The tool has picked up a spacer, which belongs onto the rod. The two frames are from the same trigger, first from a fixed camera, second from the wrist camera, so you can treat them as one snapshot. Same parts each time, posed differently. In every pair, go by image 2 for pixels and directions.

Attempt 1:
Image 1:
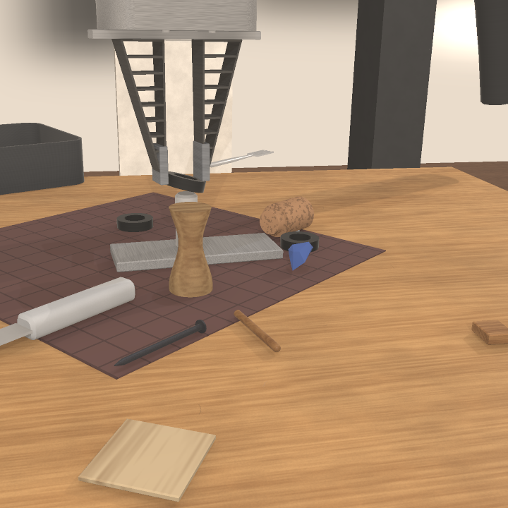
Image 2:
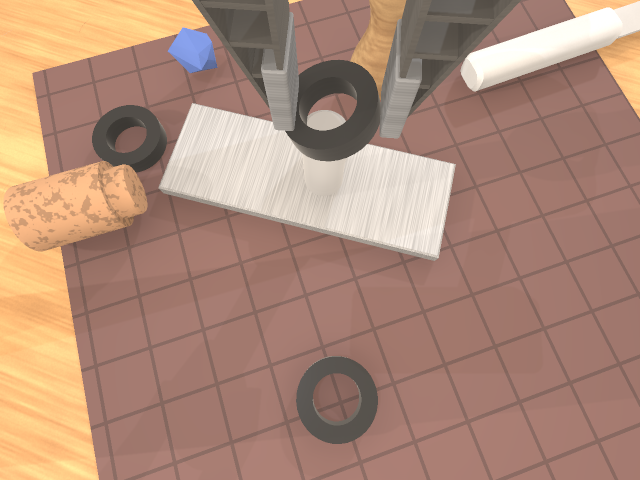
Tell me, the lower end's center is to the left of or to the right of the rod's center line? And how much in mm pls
3 mm right
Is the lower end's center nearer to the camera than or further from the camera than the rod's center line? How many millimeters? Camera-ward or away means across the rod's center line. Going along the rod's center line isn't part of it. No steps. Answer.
1 mm further
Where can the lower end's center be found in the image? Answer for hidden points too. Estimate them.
[333, 118]
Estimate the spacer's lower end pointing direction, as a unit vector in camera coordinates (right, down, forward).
[0.27, 0.26, 0.93]

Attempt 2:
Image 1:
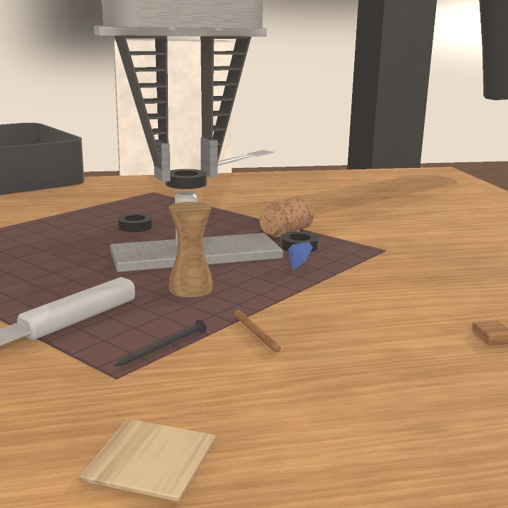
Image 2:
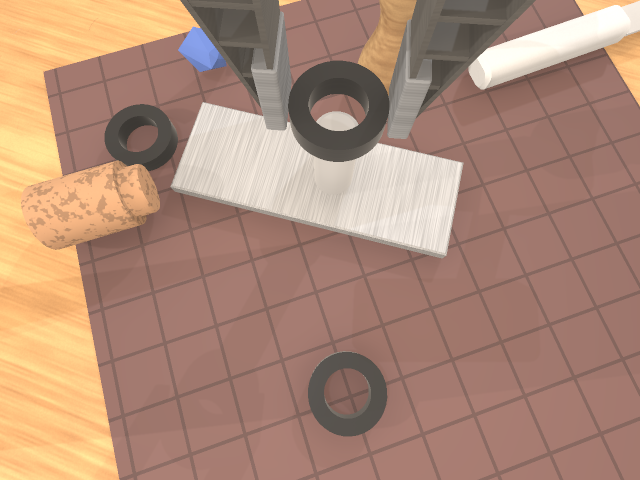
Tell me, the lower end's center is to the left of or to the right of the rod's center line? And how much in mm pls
0 mm
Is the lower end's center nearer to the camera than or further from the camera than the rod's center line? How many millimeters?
0 mm
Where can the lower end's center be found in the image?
[337, 118]
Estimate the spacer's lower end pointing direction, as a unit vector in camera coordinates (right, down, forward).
[0.00, 0.24, 0.97]

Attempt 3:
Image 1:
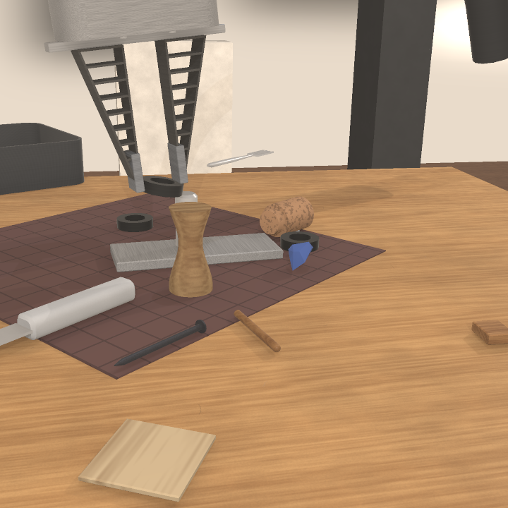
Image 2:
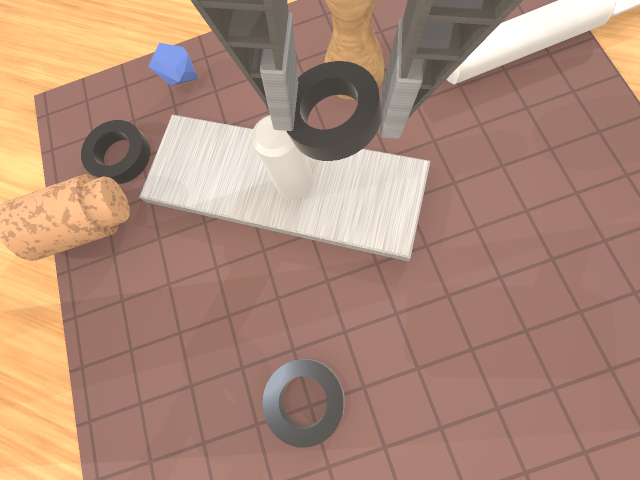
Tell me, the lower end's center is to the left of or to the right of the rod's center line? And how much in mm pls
21 mm right
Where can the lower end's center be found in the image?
[334, 118]
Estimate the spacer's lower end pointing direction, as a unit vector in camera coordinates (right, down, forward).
[0.26, 0.30, 0.92]
